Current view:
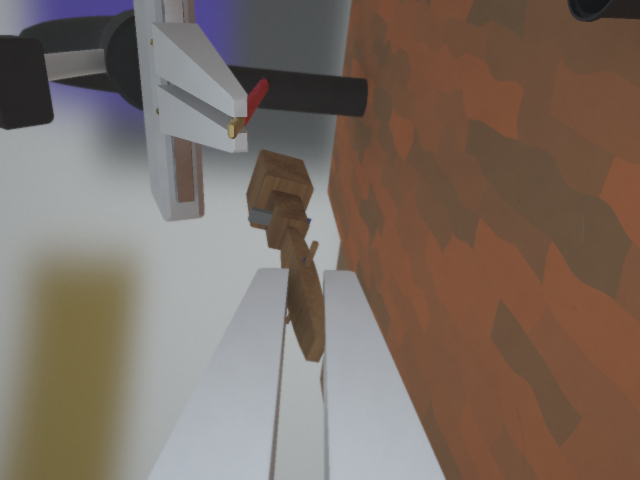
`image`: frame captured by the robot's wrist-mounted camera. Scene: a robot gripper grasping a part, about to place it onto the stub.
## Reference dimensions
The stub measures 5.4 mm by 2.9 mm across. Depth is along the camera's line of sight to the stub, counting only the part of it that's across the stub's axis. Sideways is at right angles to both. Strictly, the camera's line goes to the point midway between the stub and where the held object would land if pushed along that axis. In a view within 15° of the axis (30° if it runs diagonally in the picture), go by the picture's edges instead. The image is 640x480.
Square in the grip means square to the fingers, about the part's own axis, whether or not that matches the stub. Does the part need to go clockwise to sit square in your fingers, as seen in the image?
No
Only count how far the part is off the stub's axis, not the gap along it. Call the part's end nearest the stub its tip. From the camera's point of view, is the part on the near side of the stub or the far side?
The far side.
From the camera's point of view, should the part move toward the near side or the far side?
Toward the near side.
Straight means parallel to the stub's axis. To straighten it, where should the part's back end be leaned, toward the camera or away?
It should be leaned toward the camera.
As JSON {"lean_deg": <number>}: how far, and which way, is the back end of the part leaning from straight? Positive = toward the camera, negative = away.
{"lean_deg": -2.6}
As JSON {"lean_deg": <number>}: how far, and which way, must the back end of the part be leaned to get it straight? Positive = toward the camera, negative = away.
{"lean_deg": 2.6}
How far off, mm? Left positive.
-18.3 mm
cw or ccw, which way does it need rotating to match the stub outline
ccw
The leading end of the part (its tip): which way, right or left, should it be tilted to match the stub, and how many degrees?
Right, 12.4°
